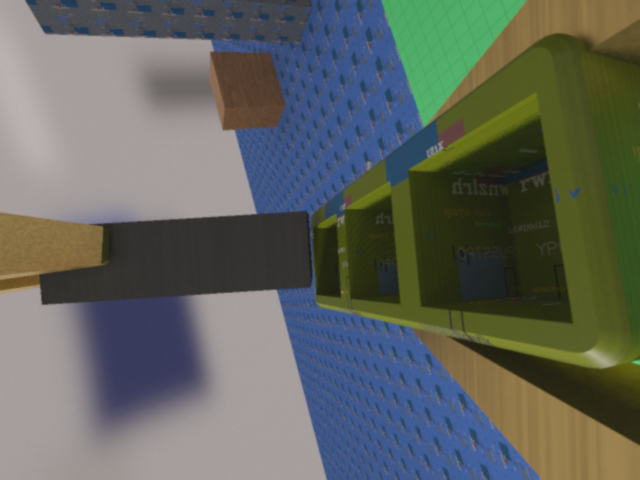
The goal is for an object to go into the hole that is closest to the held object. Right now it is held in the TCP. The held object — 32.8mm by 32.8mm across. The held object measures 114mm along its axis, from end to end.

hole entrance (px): (325, 258)
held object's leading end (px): (309, 247)
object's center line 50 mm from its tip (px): (204, 253)
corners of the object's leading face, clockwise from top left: (305, 210), (308, 214), (312, 275), (310, 287)
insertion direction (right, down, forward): [0.95, -0.01, 0.32]
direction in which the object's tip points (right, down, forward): [1.00, -0.06, 0.01]
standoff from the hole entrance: 0.66 cm
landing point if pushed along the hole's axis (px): (322, 246)
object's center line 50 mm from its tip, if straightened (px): (196, 249)

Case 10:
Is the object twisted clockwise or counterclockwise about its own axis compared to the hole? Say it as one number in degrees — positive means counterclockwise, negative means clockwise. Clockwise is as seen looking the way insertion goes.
-9

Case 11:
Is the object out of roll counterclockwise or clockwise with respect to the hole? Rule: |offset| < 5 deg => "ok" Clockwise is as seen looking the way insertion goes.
clockwise

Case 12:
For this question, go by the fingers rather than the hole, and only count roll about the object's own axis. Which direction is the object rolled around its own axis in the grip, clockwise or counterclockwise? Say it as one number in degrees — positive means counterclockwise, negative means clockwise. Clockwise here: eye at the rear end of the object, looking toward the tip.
-10

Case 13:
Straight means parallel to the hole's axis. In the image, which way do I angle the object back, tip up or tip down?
Tip down

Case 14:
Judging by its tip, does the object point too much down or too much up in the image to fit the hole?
up

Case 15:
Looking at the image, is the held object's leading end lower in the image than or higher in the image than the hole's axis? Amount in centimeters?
higher, 0.55 cm

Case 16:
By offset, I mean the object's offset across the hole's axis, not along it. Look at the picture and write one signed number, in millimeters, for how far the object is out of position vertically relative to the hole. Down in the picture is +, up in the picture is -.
-5.5 mm

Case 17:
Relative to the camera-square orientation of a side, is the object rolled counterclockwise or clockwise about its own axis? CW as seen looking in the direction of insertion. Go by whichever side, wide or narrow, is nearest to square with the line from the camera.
clockwise

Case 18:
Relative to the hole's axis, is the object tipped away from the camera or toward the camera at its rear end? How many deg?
away, 18 deg

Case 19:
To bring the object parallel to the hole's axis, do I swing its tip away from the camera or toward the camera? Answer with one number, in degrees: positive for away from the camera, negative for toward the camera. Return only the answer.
18
